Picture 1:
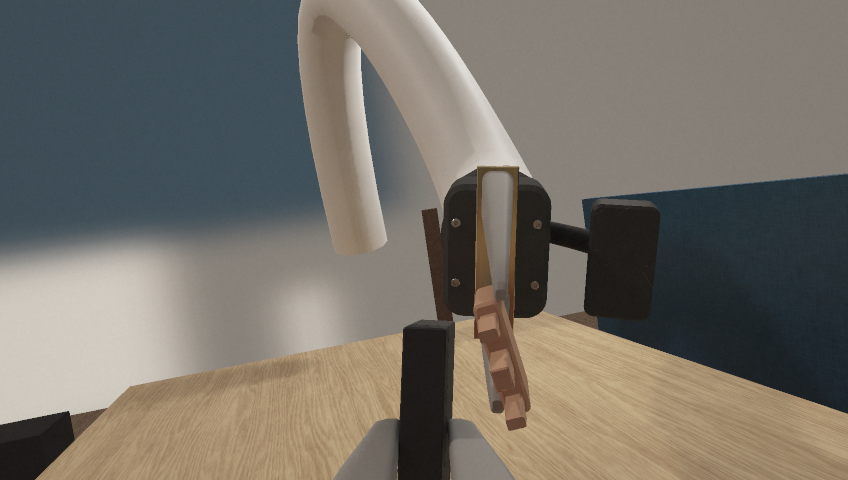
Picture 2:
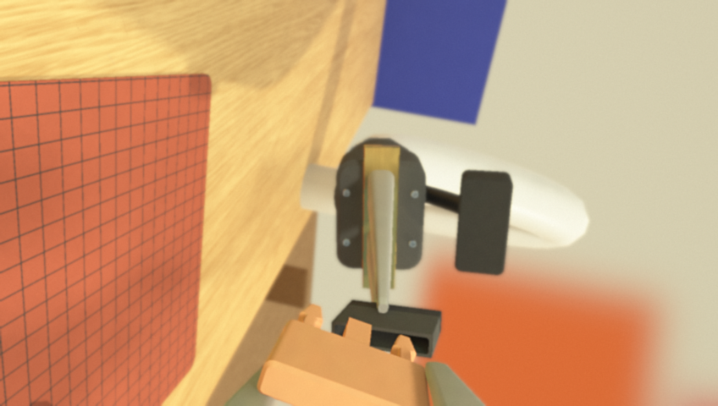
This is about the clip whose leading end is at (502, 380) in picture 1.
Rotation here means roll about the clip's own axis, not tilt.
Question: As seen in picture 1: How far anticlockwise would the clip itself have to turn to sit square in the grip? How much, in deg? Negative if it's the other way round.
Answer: -18.4
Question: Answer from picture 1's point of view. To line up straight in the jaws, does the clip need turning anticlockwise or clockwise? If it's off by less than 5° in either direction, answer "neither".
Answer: Clockwise
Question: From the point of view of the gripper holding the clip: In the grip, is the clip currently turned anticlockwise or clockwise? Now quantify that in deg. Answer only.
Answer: 18.4° clockwise
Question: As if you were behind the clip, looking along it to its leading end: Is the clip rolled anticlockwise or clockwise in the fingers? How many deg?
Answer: 18.4° clockwise
